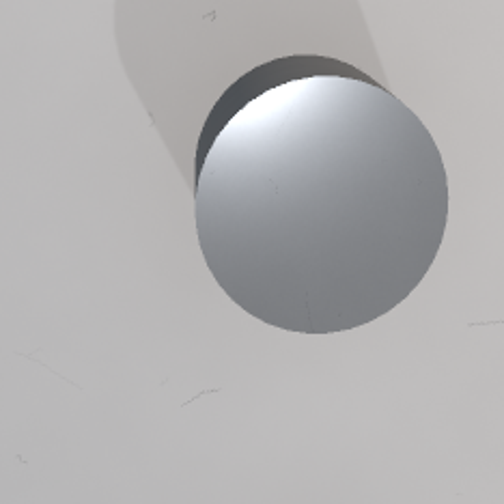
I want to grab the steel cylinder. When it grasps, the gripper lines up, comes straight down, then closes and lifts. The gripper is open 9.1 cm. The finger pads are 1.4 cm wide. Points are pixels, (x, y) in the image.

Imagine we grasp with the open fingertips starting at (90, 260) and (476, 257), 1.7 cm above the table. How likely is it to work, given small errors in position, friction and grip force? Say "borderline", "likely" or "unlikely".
borderline
